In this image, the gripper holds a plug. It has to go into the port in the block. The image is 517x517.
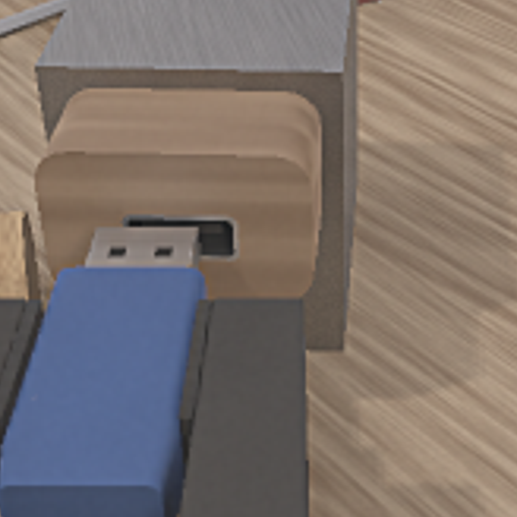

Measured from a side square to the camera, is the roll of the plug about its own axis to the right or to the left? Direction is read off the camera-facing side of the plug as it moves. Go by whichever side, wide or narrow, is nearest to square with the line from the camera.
left
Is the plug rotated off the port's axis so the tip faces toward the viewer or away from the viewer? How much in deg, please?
away, 1°
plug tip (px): [148, 241]
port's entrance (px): [181, 237]
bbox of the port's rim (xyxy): [126, 218, 234, 256]
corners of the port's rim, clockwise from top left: [126, 218], [232, 221], [234, 256], [131, 254]
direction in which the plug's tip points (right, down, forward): [0.00, -0.59, 0.81]
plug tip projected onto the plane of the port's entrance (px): [151, 234]
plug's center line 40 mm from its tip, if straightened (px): [75, 479]
